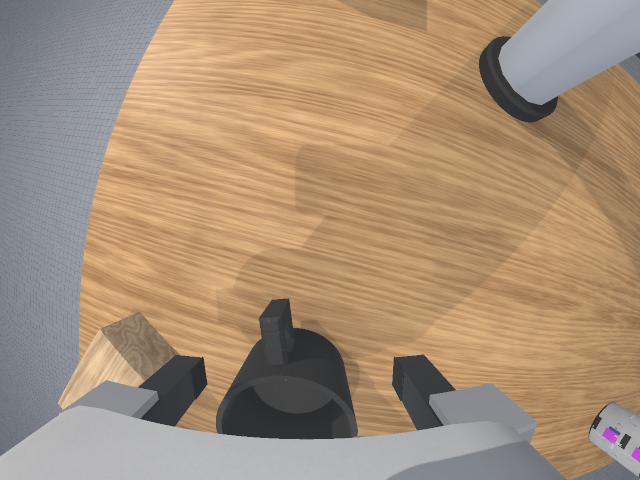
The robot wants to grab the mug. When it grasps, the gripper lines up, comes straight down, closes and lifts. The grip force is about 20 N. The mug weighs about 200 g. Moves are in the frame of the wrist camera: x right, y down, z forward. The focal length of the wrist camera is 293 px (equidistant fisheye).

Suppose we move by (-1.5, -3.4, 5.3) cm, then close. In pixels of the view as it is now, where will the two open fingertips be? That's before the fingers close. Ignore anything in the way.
(211, 283) and (350, 282)

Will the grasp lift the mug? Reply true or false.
false

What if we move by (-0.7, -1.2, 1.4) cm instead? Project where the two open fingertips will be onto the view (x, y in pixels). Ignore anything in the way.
(200, 336) and (373, 337)

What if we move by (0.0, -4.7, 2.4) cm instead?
(216, 265) and (385, 263)
